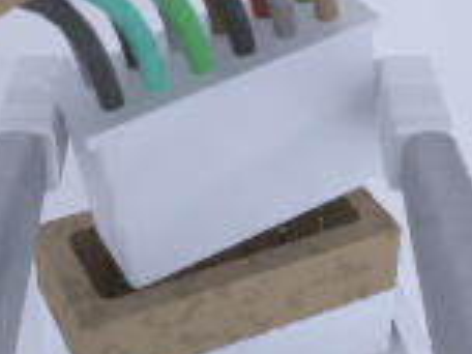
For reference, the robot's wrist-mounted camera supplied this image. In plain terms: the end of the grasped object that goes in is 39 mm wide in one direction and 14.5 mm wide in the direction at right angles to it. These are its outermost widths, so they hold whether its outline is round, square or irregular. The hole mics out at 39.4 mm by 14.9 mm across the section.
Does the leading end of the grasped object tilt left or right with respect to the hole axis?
Right

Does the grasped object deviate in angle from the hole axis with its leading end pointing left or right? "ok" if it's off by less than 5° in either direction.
Right

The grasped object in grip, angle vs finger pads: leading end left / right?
Right
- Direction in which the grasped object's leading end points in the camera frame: [0.16, 0.80, 0.58]
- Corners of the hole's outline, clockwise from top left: [64, 234], [313, 162], [365, 219], [101, 302]
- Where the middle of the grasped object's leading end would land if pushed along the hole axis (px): [242, 220]

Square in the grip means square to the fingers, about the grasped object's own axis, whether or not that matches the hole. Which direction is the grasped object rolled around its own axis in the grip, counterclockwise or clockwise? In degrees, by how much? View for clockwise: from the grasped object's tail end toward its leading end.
Counterclockwise, 26°

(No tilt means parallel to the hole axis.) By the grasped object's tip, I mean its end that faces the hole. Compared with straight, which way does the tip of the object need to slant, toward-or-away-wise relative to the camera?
Toward the camera

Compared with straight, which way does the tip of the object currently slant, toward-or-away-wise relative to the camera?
Away from the camera
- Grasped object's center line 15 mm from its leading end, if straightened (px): [243, 112]
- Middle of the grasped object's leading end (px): [242, 201]

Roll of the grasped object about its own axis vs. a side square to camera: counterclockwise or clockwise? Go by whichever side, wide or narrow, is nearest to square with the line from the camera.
Counterclockwise
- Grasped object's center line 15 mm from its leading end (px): [225, 116]
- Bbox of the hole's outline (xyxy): [64, 162, 365, 302]
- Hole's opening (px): [216, 226]
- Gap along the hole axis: 3.4 mm
